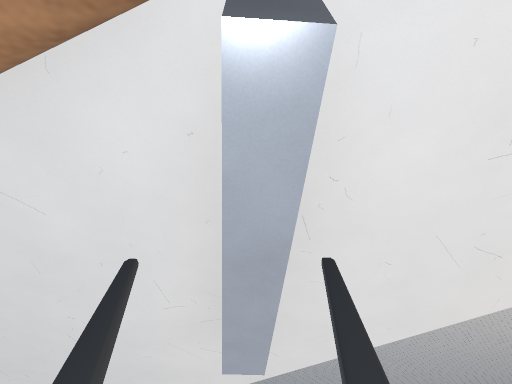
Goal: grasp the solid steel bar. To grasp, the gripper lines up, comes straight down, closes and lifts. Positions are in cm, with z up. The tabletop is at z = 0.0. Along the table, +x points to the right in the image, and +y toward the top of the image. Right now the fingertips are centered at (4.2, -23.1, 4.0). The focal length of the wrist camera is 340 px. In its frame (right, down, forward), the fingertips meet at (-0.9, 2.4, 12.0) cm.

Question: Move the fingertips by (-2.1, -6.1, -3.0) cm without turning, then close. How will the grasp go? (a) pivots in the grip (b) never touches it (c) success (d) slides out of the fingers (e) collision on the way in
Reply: e

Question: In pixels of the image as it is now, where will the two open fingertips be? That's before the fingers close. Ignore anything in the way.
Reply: (139, 287) and (260, 286)

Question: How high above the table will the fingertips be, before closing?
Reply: 1.0 cm
